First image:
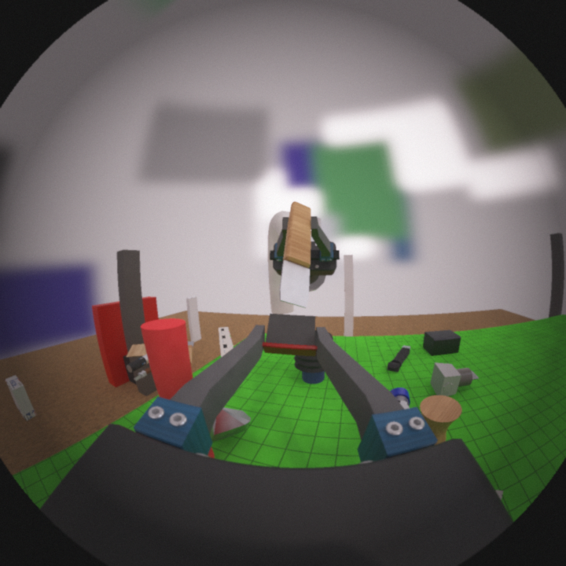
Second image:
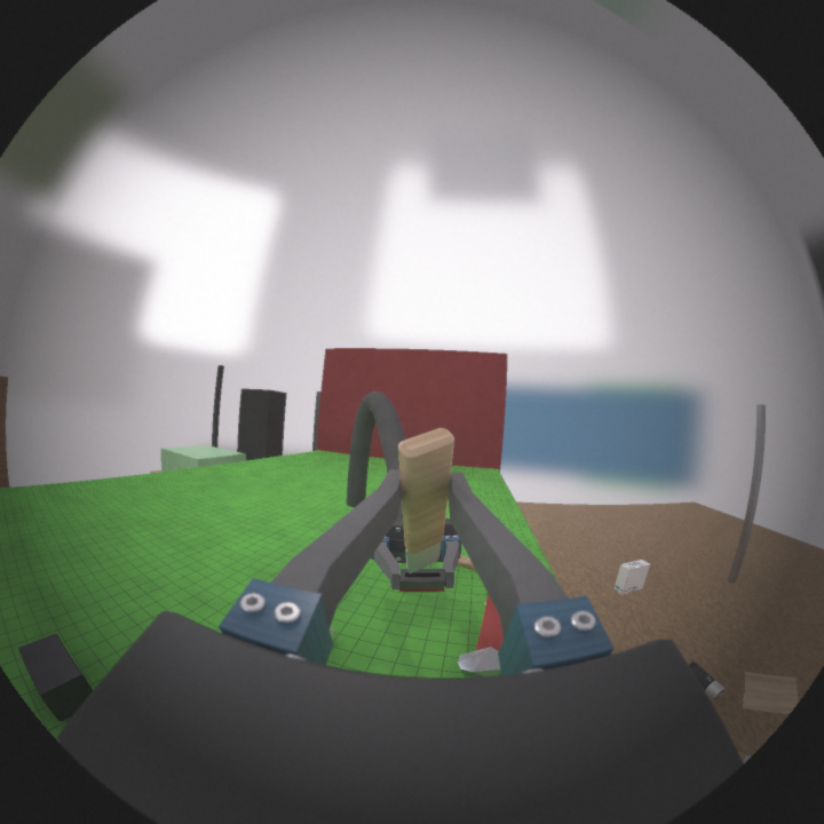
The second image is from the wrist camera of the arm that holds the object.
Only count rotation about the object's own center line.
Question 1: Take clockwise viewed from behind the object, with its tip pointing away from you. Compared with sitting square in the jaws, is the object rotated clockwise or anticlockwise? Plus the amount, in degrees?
Anticlockwise, 31°
